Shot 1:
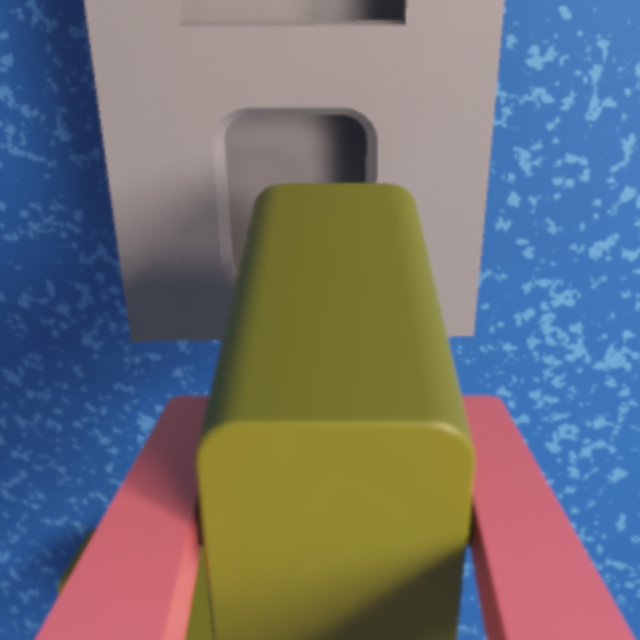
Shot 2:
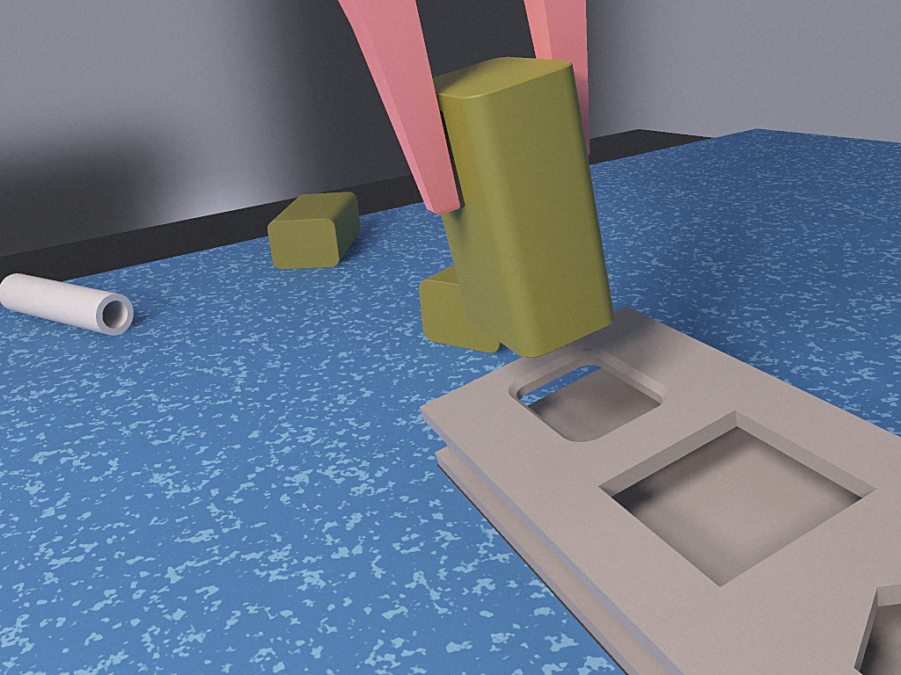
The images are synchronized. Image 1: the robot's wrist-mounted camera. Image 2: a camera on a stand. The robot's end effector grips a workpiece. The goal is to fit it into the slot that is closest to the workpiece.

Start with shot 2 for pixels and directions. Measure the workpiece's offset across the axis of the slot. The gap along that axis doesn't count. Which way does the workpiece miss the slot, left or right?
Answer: left
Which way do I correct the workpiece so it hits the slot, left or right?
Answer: right
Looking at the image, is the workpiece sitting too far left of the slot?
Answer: Yes
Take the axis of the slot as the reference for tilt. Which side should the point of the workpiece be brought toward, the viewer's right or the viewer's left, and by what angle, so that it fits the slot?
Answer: The viewer's right, 2°
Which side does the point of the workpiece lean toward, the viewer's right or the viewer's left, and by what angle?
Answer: The viewer's left, 2°
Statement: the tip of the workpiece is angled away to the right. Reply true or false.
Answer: false
